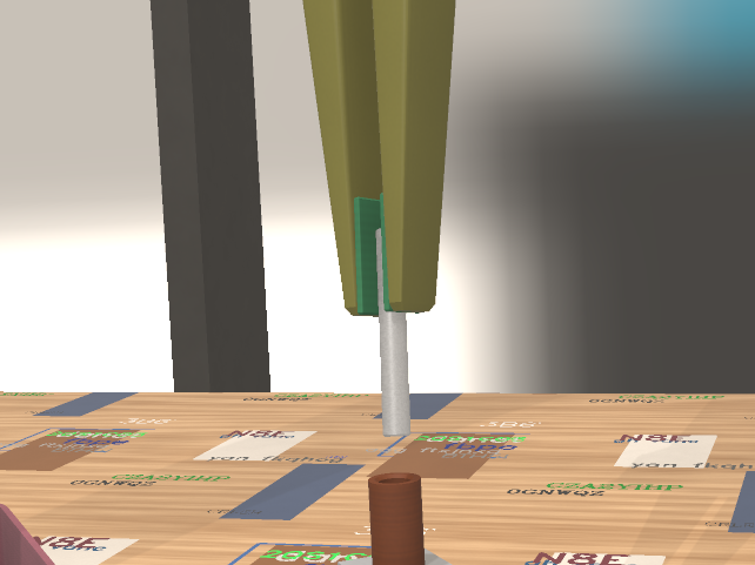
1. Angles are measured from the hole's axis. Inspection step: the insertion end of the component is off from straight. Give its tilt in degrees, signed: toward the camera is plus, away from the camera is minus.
12°

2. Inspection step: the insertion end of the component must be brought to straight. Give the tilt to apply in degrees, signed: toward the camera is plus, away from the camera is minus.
-12°

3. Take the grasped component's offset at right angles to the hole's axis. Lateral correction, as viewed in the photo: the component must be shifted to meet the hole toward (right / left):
Left

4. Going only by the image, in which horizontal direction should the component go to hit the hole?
Leftward
